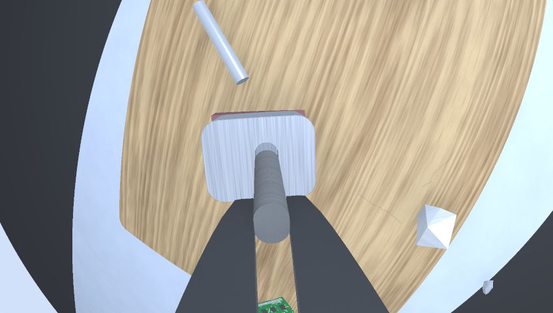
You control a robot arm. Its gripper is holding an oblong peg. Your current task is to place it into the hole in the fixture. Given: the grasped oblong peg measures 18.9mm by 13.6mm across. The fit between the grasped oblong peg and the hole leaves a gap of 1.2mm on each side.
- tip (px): x=267, y=165
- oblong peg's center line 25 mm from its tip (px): x=268, y=186
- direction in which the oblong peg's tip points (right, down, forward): [-0.07, -0.36, 0.93]
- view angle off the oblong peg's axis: 24 degrees
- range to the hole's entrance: 19.0 cm

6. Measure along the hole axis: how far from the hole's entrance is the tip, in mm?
Hard to tell when looking along the axis: probably 21 to 41 mm. A look from the side would help.
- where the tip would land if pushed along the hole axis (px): x=266, y=152

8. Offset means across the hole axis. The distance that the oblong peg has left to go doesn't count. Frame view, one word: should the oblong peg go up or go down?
down

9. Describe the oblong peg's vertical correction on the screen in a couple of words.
Move it down

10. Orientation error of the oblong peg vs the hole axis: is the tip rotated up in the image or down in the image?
up

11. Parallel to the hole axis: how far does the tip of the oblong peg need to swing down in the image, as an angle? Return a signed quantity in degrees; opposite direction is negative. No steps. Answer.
8
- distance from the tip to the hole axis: 3.8 mm
